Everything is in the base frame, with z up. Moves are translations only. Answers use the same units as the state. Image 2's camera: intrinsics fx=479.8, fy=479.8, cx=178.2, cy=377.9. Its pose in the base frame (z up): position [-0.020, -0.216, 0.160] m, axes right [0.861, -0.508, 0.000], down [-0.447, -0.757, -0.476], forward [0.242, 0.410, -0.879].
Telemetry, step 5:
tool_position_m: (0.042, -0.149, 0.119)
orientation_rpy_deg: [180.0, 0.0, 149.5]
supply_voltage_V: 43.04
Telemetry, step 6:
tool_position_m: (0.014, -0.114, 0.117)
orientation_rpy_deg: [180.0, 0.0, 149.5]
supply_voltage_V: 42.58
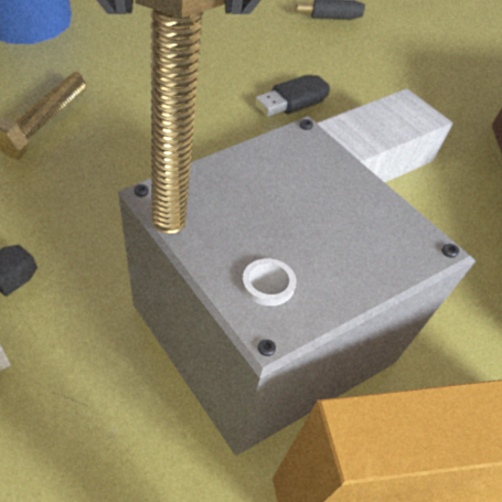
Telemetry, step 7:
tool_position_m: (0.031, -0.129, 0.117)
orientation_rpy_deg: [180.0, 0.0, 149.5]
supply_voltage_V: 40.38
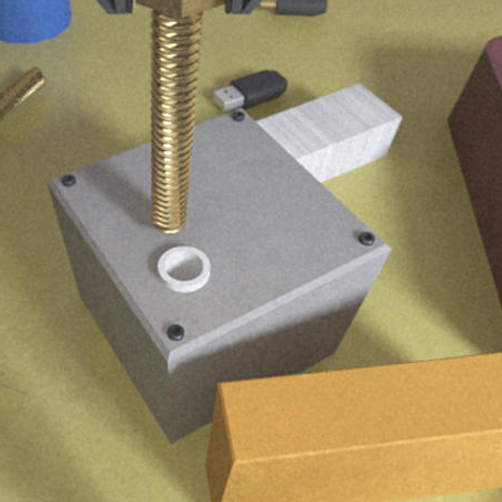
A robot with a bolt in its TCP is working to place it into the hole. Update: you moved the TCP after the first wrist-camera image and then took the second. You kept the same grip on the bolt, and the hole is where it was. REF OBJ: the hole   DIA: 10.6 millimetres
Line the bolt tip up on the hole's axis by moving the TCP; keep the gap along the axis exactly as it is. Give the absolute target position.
(0.027, -0.144, 0.117)

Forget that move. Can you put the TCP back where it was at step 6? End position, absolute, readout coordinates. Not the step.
(0.014, -0.114, 0.117)

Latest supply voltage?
40.38 V
